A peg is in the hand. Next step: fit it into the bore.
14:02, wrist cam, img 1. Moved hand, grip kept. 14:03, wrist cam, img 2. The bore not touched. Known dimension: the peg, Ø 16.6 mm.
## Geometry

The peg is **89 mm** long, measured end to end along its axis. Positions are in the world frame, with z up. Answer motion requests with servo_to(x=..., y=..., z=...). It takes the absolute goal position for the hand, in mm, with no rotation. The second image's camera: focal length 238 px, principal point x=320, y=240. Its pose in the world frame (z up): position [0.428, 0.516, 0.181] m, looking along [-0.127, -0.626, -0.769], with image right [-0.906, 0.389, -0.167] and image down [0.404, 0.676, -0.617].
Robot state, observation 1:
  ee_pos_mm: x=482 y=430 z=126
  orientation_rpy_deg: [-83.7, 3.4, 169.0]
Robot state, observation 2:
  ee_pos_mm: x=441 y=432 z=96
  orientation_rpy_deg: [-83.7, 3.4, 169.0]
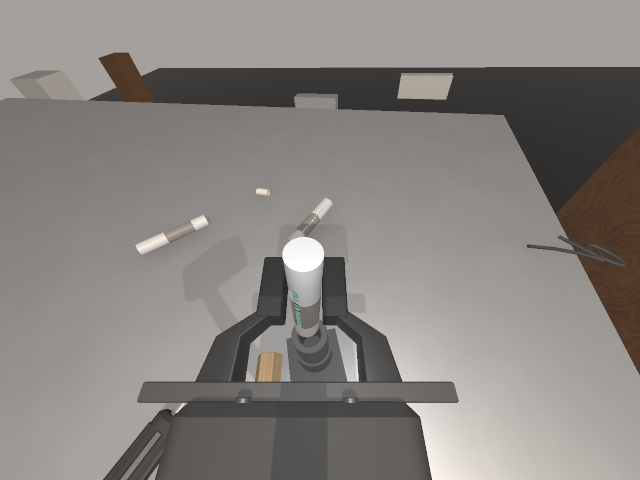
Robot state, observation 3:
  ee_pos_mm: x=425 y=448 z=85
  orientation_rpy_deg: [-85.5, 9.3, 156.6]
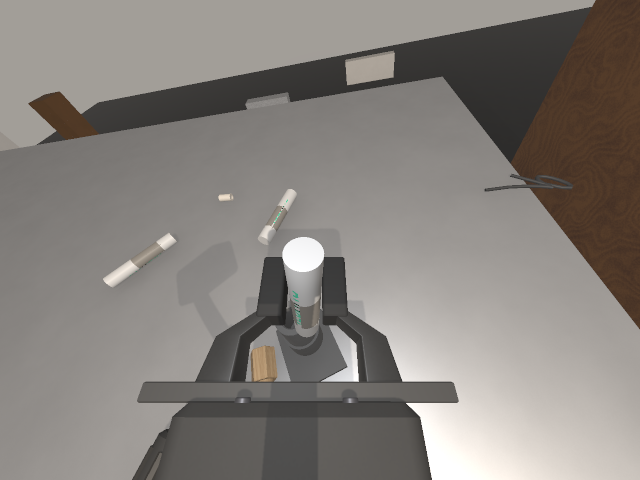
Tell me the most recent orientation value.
[-85.5, 9.3, 156.6]
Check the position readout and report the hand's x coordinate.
425
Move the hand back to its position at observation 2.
servo_to(x=441, y=432, z=96)
